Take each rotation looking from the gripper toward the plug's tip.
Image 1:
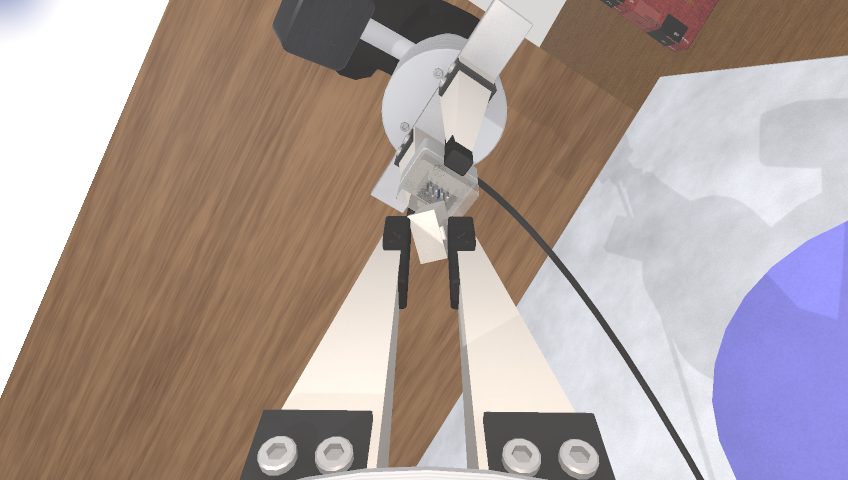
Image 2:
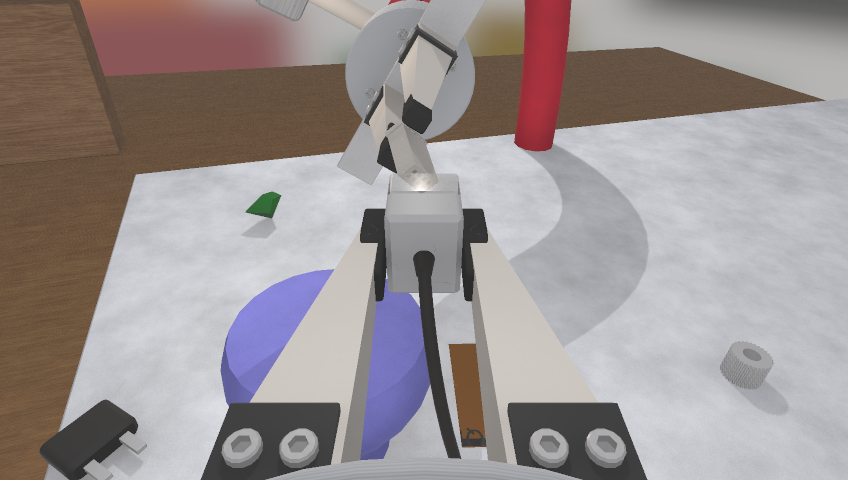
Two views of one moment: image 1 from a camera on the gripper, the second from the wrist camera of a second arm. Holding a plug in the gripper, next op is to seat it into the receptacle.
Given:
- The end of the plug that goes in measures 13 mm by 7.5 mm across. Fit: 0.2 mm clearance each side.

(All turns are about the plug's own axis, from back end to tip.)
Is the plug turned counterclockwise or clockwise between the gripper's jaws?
counterclockwise
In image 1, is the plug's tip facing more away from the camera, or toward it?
away
